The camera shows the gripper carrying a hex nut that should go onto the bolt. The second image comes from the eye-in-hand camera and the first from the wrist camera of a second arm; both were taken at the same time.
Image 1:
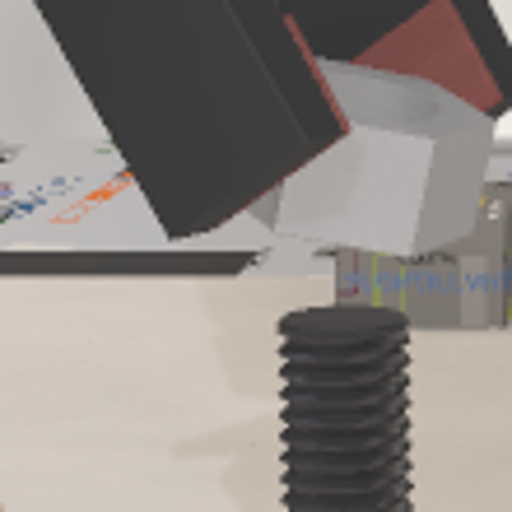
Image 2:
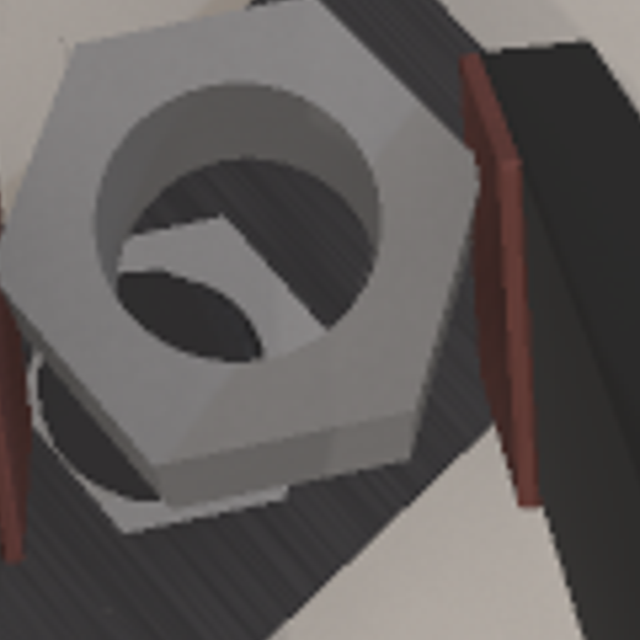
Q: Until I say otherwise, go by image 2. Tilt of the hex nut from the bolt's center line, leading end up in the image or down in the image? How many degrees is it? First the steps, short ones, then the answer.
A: Leading end at [247, 283]
10 mm back along its center line: [239, 236]
If it were straight, that would be at [245, 279]
The difference has a component of 43.1 px up in the image
At about 17.17 px/mm, that's 43.1 / 17.17 = 2.5 mm
Its rear end leans asin(2.5 / 10) = 14° that way, so its leading end points down in the image
Answer: Down, 14 degrees
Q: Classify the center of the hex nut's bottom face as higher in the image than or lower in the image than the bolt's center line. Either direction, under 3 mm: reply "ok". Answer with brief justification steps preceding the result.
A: Leading end at [247, 283], bolt at [147, 384]
Gap along the axis ≈ 14.0 mm
Pushed straight on, it lands at [248, 288]
Its miss has a component of 96.0 px up in the image
Scale that way ≈ 14.67 px/mm
Offset = 96.0 / 14.67 = 6.5 mm
Answer: Higher
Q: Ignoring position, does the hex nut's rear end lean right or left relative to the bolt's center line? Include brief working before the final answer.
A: Leading end at [247, 283]
10 mm back along its center line: [239, 236]
If it were straight, that would be at [245, 279]
The difference has a component of 5.8 px left
At about 16.84 px/mm, that's 5.8 / 16.84 = 0.3 mm
Its rear end leans asin(0.3 / 10) = 2° that way, so its leading end points right
Answer: Left
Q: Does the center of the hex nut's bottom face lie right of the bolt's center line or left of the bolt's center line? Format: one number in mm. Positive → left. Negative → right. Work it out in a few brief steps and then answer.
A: Leading end at [247, 283], bolt at [147, 384]
Gap along the axis ≈ 14.0 mm
Pushed straight on, it lands at [248, 288]
Its miss has a component of 102.2 px right
Scale that way ≈ 14.25 px/mm
Offset = 102.2 / 14.25 = 7.2 mm
Answer: -7.2
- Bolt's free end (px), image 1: [343, 317]
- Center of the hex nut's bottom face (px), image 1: [342, 211]
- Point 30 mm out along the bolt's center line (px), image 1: [337, 59]
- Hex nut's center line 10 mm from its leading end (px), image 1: [359, 126]
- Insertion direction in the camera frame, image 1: [0.01, 0.98, 0.20]
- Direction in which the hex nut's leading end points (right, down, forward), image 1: [-0.21, 0.92, 0.32]
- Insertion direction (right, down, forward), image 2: [0.05, 0.24, 0.97]
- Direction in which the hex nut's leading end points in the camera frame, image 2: [0.08, 0.47, 0.88]
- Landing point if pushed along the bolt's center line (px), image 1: [344, 334]
